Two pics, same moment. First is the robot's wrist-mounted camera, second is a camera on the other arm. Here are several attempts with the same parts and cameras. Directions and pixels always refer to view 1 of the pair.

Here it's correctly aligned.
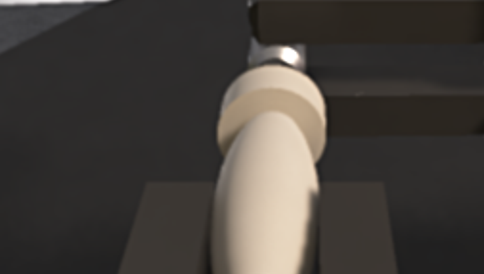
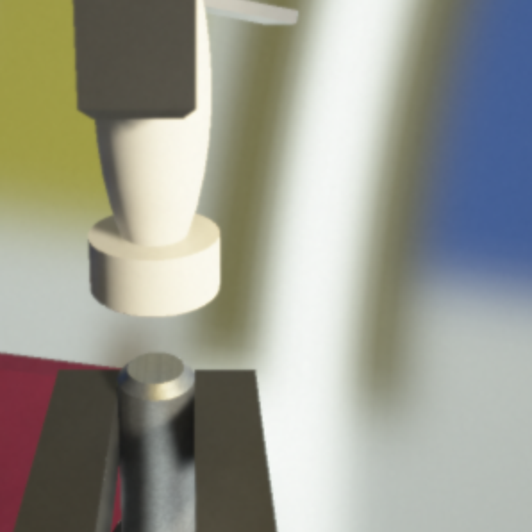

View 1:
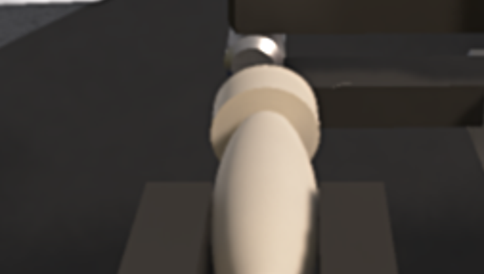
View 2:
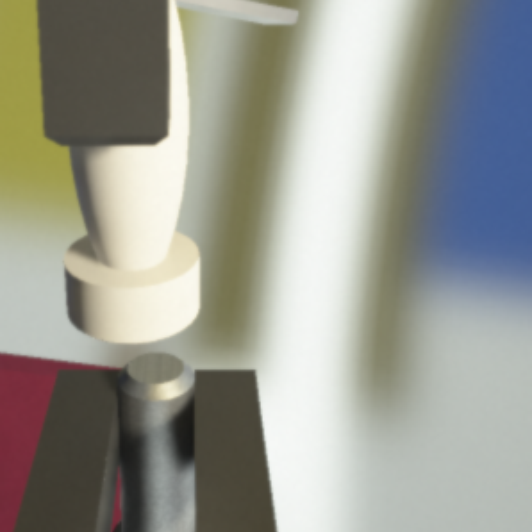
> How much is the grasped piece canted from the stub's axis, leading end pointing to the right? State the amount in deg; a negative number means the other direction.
-3
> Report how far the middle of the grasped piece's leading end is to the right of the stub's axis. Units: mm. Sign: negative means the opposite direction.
4
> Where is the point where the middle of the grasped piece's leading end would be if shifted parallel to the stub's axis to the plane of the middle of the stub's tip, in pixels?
(268, 80)

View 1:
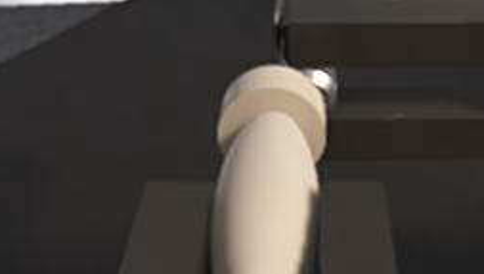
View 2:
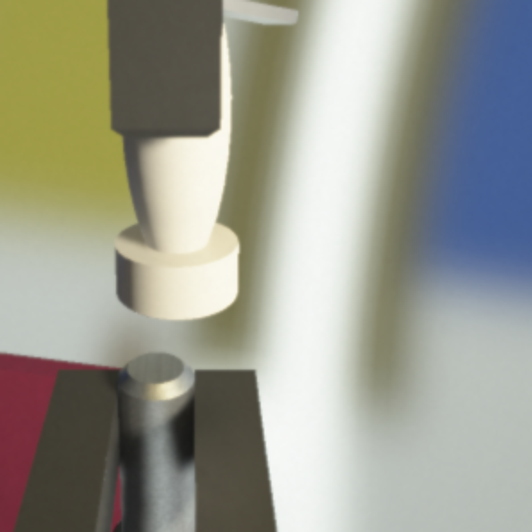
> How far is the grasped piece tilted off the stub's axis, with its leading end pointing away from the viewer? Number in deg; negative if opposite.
0
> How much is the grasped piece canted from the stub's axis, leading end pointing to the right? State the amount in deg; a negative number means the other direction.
0
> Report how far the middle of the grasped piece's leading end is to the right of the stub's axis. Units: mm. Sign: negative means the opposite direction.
-8
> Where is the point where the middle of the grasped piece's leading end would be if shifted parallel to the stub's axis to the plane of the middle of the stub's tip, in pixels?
(275, 86)
